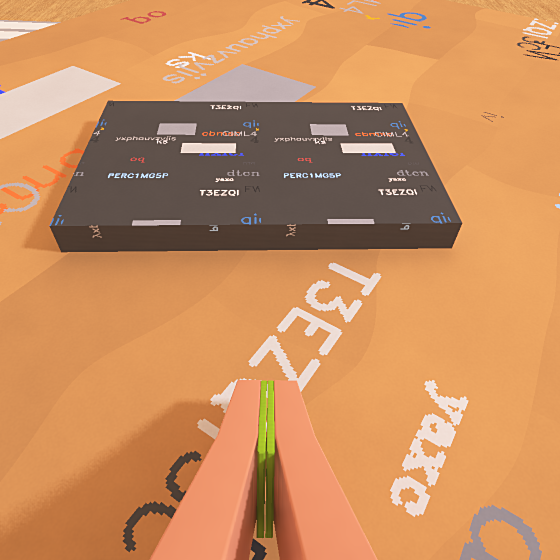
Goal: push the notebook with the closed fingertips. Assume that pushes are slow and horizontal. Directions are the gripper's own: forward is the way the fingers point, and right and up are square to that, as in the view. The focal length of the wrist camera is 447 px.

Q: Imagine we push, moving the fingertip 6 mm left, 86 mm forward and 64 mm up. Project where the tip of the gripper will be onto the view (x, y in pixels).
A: (257, 172)

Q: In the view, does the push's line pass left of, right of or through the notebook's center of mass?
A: Through it

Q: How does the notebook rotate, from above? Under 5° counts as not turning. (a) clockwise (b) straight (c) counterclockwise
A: b
